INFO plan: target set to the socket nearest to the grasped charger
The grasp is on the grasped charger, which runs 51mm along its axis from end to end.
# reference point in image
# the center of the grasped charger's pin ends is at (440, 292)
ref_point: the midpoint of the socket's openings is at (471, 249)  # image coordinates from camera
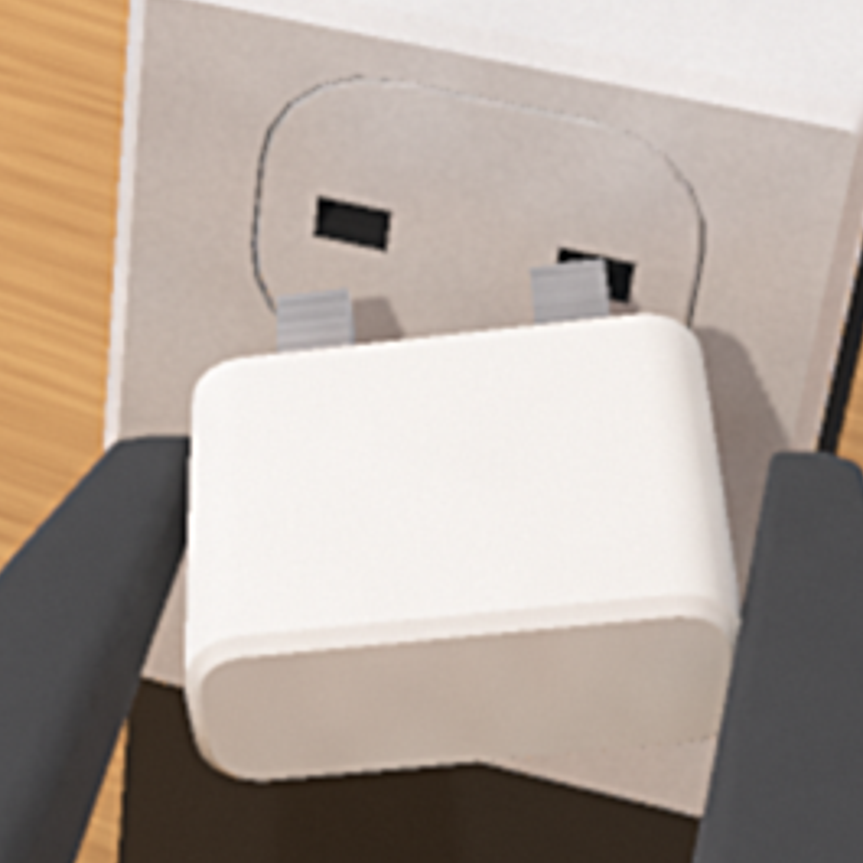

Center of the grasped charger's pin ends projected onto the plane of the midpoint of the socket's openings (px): (462, 239)
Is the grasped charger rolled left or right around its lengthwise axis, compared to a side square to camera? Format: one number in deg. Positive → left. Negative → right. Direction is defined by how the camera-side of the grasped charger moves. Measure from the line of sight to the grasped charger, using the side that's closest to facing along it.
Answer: 3
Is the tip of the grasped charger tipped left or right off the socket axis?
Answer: Left
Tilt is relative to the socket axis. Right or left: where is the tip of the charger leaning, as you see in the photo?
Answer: left
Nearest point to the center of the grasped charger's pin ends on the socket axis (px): (450, 302)
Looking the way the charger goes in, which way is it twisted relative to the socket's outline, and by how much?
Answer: Counterclockwise, 12°
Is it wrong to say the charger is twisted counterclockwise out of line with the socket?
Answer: No
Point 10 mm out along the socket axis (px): (446, 313)
